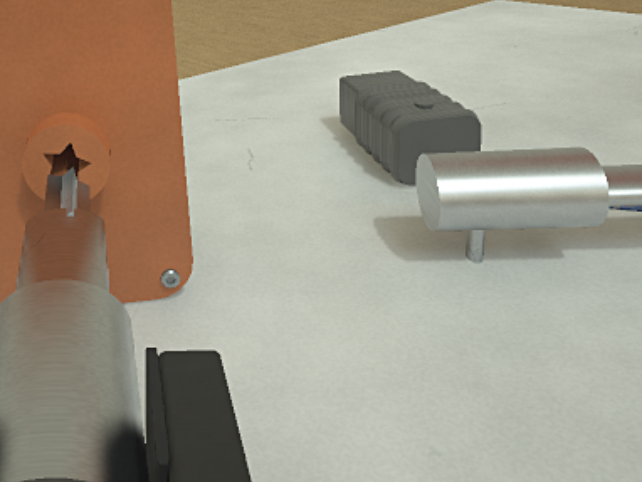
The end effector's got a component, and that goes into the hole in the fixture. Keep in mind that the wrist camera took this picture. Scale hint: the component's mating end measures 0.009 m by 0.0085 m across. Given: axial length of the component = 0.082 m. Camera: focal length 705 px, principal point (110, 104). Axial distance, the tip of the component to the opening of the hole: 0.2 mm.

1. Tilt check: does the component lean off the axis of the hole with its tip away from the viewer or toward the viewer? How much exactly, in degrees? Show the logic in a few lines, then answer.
If it were straight, the component would be seen about 24° from end-on
It's seen about 25° from end-on
Its rear end leans 25 - 24 = 1° away from the viewer, so its tip points toward the viewer
=> toward, 1°
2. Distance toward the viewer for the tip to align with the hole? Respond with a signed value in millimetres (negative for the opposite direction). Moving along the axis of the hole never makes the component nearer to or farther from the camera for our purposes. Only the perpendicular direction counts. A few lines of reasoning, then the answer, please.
Tip at (66, 186), hole at (66, 165)
Gap along the axis ≈ 0.2 mm
Pushed straight in, it lands at (67, 185)
Its miss has a component of 19.4 px away from the viewer
Scale that way ≈ 4.5 px/mm
Offset = 19.4 / 4.5 = 4.3 mm
=> +4.3
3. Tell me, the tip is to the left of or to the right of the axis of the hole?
right
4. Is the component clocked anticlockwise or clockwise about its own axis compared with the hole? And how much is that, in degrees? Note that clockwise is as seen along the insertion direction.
clockwise, 6°
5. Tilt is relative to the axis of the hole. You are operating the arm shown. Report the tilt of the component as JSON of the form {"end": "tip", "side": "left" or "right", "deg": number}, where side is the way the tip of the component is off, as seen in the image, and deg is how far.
{"end": "tip", "side": "left", "deg": 2}
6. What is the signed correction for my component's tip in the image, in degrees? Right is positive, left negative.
2°
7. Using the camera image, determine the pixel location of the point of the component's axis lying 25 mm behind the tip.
(64, 247)
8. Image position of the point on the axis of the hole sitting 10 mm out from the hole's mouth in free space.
(63, 186)
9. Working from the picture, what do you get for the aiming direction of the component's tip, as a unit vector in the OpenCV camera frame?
[-0.04, -0.31, 0.95]
